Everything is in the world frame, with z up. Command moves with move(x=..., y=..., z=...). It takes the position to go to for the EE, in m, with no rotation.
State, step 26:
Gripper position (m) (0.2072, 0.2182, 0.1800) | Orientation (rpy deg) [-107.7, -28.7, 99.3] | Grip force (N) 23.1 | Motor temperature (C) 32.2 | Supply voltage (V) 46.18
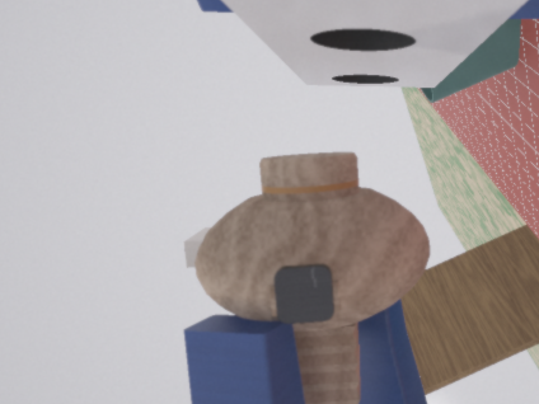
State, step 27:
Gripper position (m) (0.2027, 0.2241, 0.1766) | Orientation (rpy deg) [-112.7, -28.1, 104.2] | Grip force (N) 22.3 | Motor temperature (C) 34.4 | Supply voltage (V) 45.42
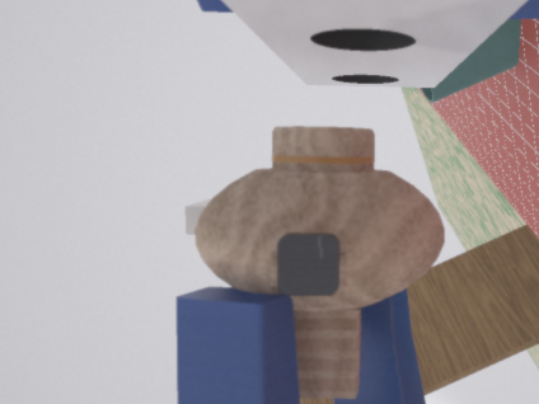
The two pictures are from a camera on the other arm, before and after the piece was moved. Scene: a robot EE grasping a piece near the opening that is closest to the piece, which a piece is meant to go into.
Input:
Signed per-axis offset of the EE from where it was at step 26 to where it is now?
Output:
(-0.0045, 0.0059, -0.0034)
